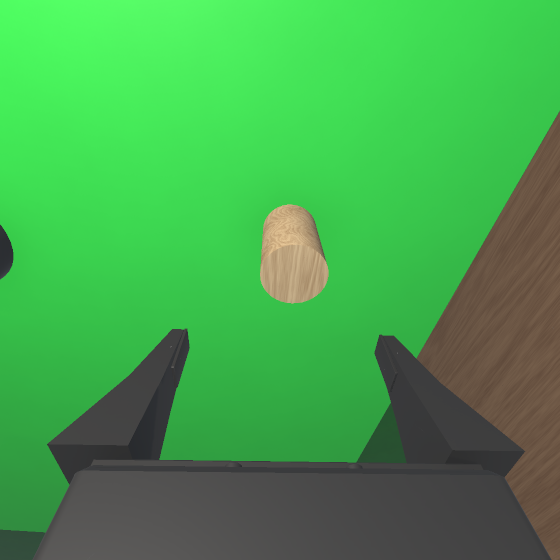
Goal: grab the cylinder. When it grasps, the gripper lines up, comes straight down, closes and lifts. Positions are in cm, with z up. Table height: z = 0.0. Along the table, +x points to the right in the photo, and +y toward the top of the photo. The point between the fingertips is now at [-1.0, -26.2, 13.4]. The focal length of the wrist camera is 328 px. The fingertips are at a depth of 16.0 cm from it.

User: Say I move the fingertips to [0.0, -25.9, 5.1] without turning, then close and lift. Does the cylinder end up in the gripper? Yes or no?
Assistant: Yes

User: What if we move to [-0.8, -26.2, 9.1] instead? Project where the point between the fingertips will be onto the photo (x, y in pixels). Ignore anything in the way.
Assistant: [285, 291]

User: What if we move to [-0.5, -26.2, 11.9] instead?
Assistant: [292, 320]

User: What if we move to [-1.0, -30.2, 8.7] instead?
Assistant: [281, 336]

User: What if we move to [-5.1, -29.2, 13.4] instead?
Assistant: [207, 383]
